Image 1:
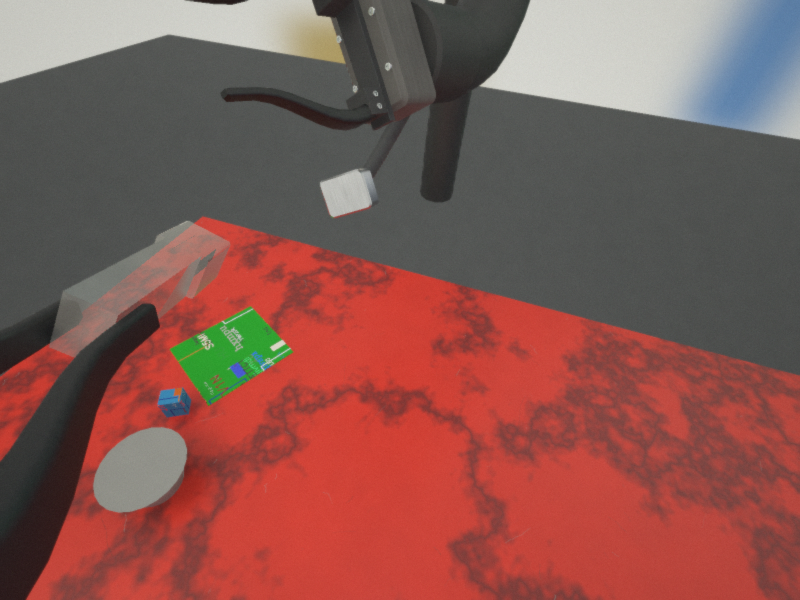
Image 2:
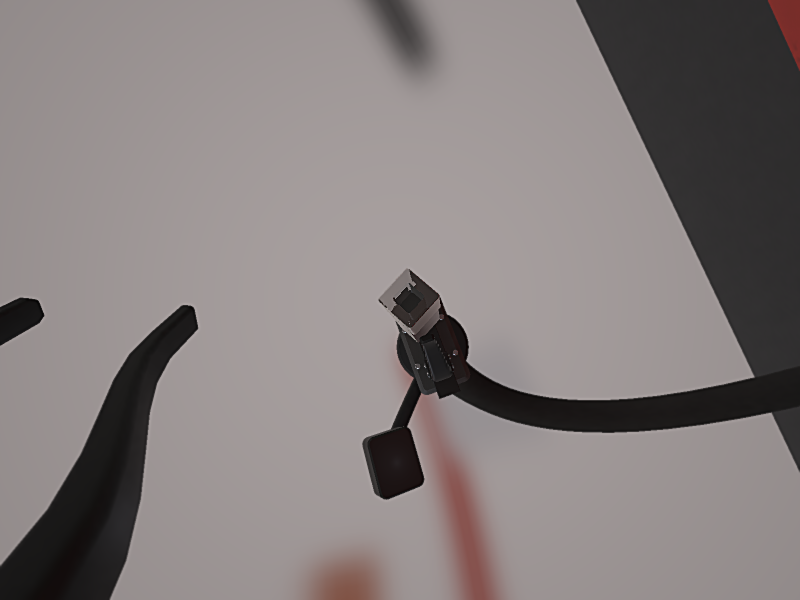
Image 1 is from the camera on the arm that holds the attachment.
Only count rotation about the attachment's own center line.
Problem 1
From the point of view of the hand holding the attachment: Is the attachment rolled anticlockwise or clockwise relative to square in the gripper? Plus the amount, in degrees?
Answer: Clockwise, 28°
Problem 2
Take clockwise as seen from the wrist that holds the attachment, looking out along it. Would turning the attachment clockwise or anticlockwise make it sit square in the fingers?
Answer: Anticlockwise
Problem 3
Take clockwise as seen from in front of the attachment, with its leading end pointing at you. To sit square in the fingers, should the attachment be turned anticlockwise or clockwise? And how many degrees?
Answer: Clockwise, 28°
